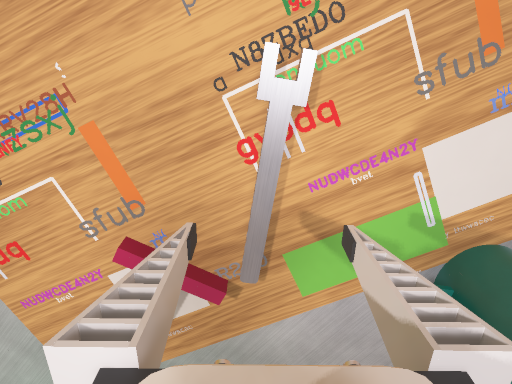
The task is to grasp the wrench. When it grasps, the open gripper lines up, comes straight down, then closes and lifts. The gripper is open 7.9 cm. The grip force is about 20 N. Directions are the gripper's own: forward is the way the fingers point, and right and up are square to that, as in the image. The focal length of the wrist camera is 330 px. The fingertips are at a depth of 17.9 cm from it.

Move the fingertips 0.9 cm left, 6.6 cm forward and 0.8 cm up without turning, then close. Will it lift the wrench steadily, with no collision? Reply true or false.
false

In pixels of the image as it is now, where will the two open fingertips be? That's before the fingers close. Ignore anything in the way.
(198, 176) and (308, 178)

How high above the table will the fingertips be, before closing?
2.6 cm

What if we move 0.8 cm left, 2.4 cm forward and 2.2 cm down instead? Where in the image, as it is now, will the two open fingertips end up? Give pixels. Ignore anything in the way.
(192, 243) and (316, 245)

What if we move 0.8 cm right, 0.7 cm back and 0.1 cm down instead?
(210, 240) and (360, 242)

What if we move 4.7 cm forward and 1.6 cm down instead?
(208, 219) and (322, 221)

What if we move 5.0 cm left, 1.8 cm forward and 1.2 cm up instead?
(114, 196) and (251, 198)
